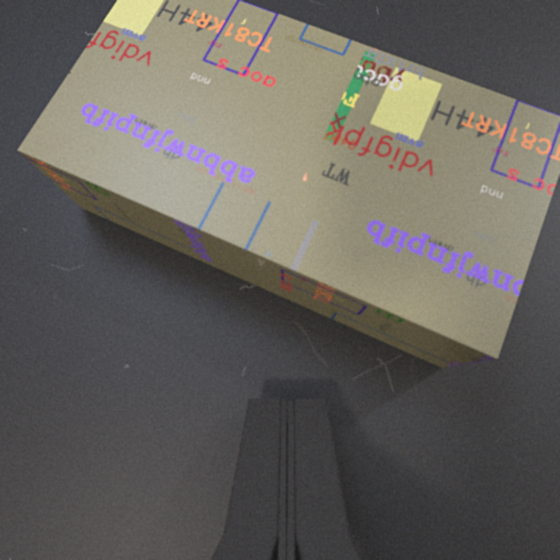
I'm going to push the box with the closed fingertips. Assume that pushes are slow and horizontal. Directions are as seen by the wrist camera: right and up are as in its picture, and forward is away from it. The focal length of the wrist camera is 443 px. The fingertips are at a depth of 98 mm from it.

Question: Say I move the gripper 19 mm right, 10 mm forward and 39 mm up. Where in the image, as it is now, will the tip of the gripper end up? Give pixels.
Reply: (363, 247)

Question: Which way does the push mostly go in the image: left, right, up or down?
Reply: up

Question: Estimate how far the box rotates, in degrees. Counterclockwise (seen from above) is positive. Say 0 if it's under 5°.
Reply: 20

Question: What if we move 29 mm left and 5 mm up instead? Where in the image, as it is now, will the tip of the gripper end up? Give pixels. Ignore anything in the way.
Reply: (159, 393)

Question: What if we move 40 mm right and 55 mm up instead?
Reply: (467, 172)
